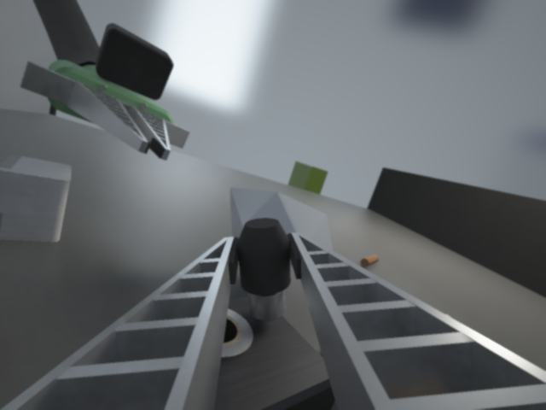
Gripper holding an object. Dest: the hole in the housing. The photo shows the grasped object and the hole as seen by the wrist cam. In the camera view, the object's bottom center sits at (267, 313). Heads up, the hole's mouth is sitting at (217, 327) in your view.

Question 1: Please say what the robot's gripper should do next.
Swing the object's top 20 degrees right and 5 degrees away from the camera, pivoting on its bottom. Move the object 16.1 mm left and 15.8 mm towards the camera. Then guide it straight in.
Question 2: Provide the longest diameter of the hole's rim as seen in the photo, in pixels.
42 px
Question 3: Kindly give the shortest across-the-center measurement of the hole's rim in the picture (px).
28 px
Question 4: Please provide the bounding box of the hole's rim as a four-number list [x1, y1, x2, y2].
[195, 314, 237, 343]
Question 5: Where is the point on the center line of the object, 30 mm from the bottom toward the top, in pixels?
(263, 242)
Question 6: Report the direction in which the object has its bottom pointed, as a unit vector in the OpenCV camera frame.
[0.05, 0.97, 0.23]
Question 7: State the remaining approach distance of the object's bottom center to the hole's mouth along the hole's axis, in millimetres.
1.9 mm
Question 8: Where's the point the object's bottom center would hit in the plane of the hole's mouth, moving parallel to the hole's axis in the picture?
(266, 317)
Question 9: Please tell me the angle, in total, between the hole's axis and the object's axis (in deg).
21 degrees
